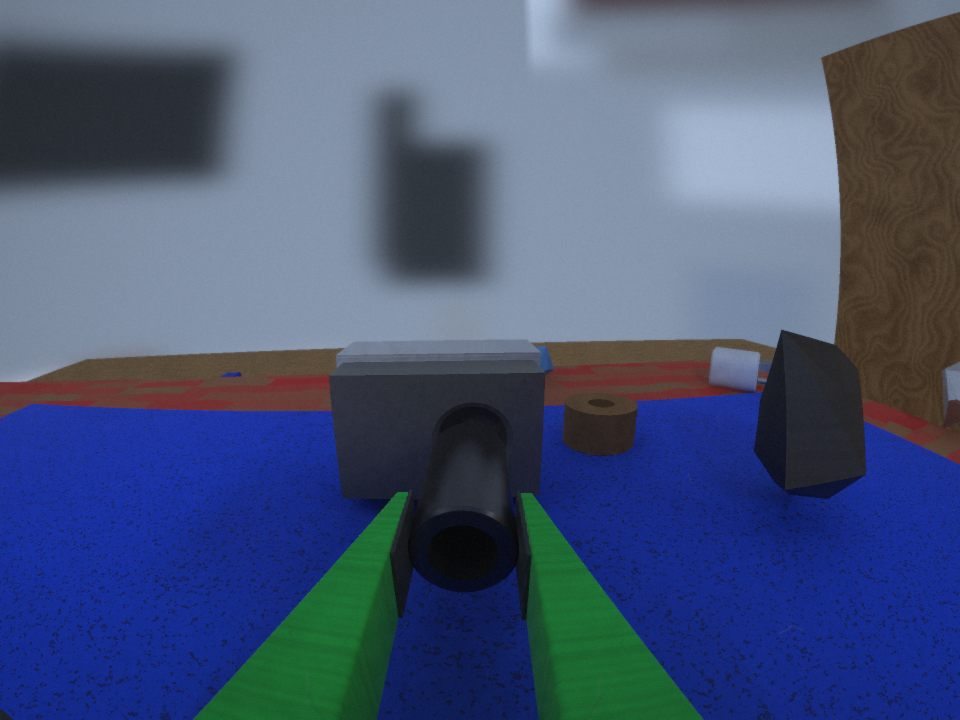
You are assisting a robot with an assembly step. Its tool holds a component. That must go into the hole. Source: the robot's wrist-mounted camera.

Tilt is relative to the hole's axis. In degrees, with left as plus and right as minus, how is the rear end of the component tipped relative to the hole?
+4°

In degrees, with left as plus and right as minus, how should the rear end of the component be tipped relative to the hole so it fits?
-4°

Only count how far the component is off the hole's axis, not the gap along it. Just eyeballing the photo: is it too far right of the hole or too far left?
It's too far left.

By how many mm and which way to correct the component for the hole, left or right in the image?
2 mm right

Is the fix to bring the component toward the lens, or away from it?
Toward the lens, 1 mm.

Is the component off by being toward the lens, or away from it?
Away from the lens, 1 mm.
